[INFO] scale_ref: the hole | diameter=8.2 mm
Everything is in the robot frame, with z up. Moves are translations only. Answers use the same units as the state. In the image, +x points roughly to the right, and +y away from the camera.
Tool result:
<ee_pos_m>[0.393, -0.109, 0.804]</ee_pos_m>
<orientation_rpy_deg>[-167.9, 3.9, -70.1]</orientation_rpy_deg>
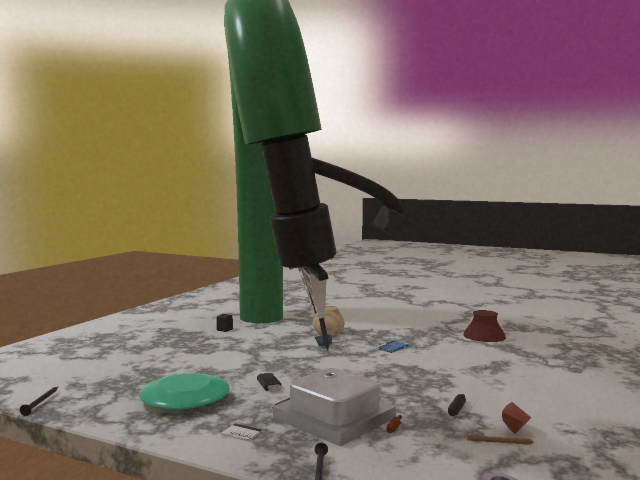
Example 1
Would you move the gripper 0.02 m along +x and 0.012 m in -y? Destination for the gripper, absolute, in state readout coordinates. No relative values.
[0.413, -0.121, 0.804]
